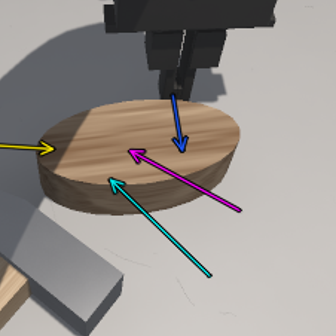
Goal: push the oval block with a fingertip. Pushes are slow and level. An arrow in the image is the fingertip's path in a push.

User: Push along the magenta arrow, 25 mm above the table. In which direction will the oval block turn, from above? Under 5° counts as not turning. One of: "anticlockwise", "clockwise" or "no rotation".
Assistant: no rotation
